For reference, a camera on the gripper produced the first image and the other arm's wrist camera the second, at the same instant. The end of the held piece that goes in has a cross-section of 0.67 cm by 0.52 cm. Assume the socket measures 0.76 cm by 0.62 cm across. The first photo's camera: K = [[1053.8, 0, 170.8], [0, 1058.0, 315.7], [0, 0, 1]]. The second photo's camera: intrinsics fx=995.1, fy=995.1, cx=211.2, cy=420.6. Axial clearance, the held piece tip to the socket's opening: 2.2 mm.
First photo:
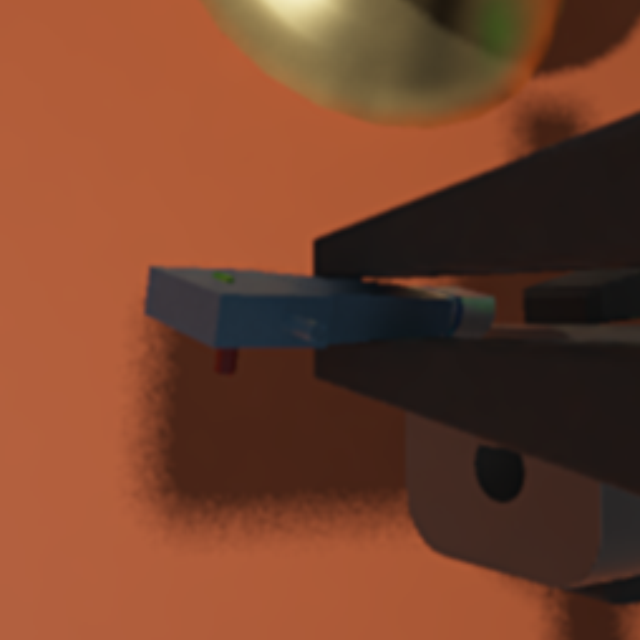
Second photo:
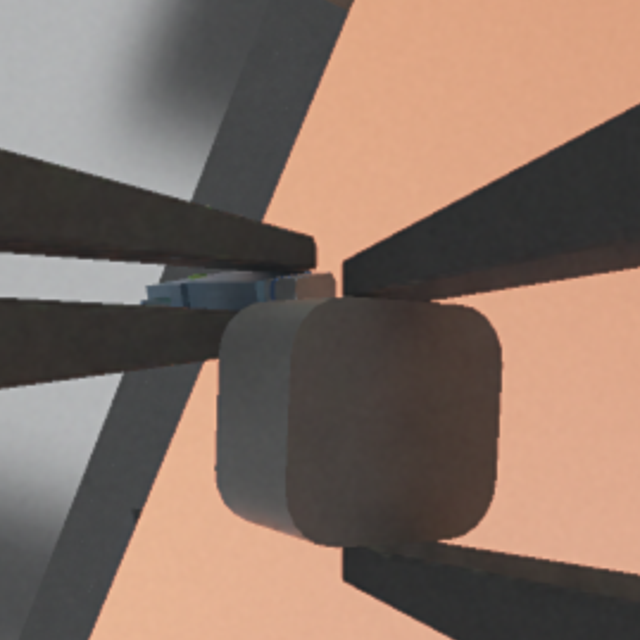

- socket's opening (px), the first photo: (498, 468)
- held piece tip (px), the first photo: (474, 309)
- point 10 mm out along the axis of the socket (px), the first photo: (429, 476)
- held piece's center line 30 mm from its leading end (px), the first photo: (244, 305)
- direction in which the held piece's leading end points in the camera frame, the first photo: [0.88, 0.01, 0.48]
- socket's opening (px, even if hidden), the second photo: (311, 429)
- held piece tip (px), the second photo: (316, 289)
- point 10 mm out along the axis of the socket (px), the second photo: (271, 423)
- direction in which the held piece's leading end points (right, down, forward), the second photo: [0.46, 0.10, -0.88]
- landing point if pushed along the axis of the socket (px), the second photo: (325, 288)
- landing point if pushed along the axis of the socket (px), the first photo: (488, 309)
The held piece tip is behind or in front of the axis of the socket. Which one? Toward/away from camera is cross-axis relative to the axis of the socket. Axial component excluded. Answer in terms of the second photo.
behind
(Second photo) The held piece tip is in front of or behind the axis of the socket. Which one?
behind
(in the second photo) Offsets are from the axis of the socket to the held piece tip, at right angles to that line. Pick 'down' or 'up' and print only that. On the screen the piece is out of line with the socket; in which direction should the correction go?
down
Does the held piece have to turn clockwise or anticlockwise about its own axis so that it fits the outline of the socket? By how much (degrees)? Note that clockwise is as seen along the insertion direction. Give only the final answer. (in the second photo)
anticlockwise, 12°
